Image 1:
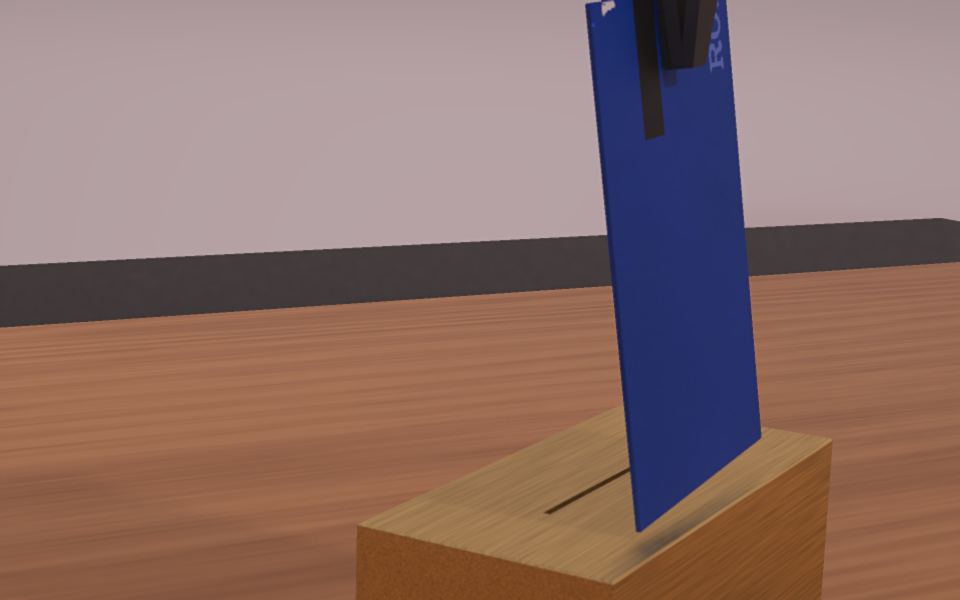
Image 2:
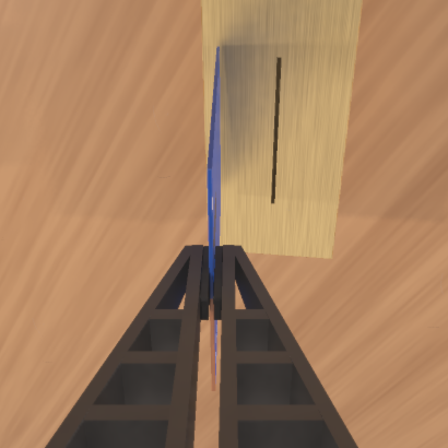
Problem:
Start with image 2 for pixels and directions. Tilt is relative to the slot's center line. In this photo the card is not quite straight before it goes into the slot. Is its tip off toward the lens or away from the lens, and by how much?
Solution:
Away from the lens, 5°

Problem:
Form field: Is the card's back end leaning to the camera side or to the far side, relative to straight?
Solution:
The back end leans 5° to the camera side.

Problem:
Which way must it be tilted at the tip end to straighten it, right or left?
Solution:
right

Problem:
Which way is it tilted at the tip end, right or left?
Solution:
left

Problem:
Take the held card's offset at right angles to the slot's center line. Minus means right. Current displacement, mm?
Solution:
19 mm
